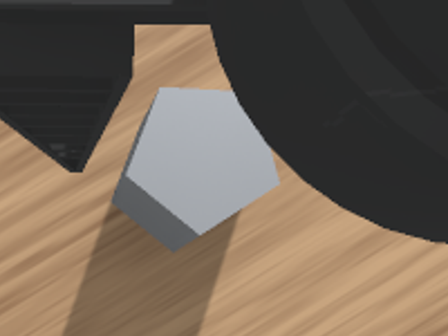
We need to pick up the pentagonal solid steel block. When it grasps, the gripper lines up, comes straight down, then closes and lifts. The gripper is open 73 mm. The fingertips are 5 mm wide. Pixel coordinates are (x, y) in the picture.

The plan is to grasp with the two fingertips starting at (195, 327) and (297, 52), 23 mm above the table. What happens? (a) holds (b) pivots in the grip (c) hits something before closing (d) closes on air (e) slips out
e
